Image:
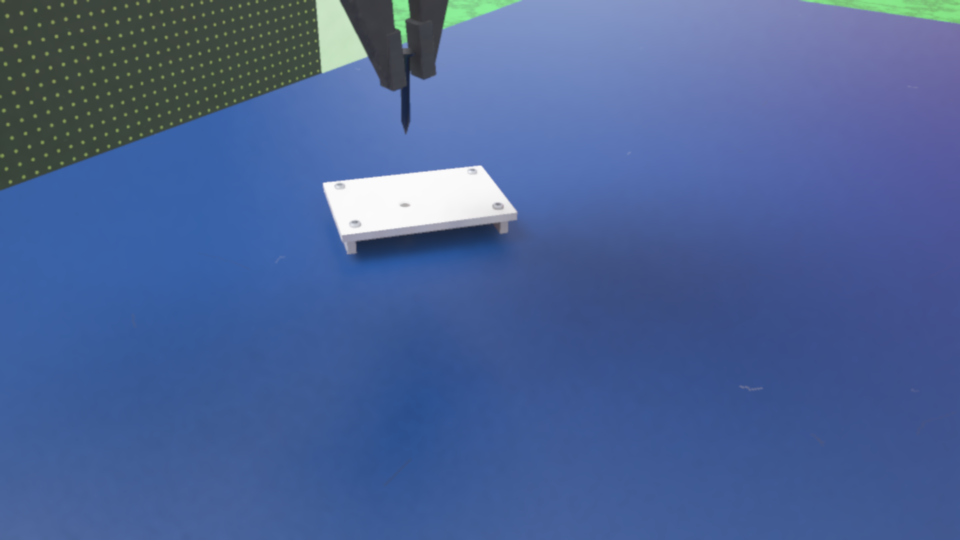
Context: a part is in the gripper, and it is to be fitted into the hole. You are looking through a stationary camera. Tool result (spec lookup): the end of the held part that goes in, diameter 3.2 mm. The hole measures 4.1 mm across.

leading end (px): [405, 134]
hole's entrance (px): [405, 204]
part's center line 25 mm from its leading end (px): [405, 63]
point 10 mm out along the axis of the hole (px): [404, 179]
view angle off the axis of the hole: 63°
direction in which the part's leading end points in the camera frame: [-0.04, 0.85, 0.53]
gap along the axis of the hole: 26.9 mm
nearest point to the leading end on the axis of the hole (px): [403, 135]
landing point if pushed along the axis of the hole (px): [407, 203]

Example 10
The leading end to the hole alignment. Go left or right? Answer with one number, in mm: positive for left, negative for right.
0.9

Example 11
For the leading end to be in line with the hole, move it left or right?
left

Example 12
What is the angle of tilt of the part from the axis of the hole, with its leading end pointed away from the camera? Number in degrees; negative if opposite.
0

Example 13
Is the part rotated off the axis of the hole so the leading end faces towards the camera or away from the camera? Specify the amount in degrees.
0°

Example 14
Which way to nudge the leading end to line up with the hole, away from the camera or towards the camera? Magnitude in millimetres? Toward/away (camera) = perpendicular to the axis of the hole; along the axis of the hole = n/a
towards, 0.7 mm
